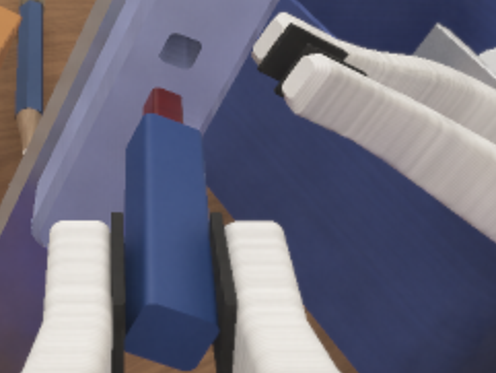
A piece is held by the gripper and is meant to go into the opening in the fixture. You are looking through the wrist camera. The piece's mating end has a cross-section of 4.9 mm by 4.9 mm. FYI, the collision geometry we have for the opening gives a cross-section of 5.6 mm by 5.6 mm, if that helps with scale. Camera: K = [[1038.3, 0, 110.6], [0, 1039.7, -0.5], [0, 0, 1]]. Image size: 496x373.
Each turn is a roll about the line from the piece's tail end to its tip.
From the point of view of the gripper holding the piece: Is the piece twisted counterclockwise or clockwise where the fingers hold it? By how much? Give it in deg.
Clockwise, 22°
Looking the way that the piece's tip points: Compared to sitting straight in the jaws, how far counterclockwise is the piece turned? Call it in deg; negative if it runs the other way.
-22
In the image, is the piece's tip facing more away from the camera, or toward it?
Away
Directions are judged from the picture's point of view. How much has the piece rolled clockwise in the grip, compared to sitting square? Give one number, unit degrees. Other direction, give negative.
22
